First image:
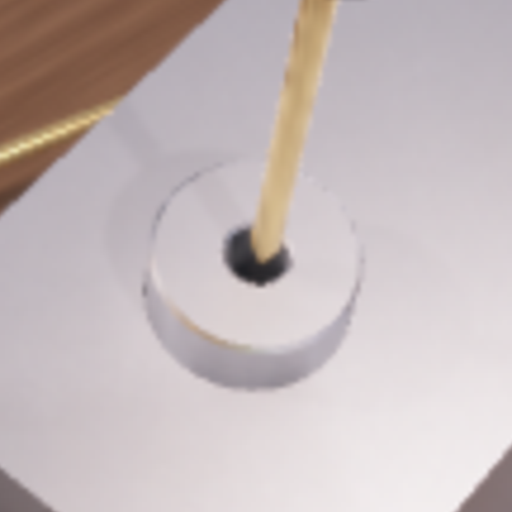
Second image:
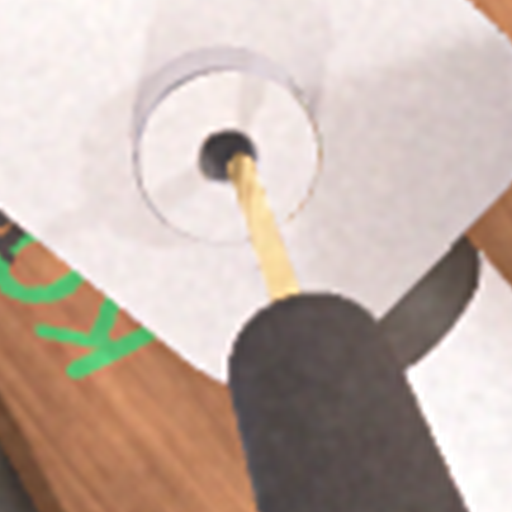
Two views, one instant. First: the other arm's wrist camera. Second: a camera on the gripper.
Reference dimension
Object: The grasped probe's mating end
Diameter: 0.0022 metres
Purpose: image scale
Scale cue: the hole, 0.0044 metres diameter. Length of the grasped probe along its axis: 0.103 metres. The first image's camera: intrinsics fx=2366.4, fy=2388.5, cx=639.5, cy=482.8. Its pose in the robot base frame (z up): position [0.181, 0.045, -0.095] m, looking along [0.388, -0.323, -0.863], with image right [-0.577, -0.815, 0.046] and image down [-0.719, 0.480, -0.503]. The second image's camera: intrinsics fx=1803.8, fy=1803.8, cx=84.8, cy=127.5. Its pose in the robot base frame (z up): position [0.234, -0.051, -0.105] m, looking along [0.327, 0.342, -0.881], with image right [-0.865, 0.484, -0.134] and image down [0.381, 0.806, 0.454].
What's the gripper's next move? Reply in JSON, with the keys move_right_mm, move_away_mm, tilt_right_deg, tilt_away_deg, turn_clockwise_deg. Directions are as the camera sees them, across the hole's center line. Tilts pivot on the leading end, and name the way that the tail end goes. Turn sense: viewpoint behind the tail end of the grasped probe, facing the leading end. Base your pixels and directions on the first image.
{"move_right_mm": -0.4, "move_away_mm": 0.6, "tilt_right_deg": 0, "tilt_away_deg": 0, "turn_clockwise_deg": 0}
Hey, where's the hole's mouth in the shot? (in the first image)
(257, 253)
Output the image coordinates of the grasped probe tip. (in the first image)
(261, 261)
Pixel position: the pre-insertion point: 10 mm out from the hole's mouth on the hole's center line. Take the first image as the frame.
(272, 184)
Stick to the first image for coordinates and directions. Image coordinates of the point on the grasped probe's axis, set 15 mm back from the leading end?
(285, 155)
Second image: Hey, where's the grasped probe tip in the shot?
(237, 155)
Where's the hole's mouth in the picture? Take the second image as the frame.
(228, 158)
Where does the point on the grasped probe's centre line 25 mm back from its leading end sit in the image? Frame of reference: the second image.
(276, 270)
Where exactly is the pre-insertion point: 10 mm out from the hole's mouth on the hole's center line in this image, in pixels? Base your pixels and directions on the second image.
(241, 199)
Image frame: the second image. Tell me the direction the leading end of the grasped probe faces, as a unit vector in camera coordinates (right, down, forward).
[-0.02, -0.29, 0.96]
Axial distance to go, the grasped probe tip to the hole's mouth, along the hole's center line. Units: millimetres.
0 mm
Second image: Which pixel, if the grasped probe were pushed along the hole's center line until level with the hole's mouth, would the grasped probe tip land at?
(237, 155)
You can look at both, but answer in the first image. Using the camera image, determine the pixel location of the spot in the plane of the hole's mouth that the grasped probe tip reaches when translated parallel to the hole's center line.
(261, 262)
